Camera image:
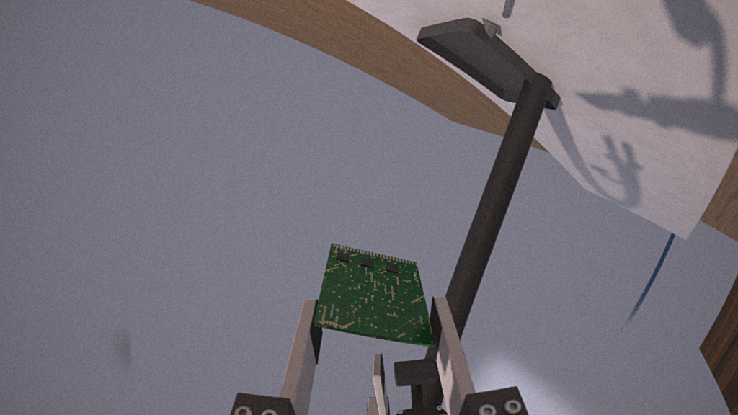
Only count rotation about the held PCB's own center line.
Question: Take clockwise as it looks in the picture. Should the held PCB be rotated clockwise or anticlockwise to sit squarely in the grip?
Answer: Anticlockwise
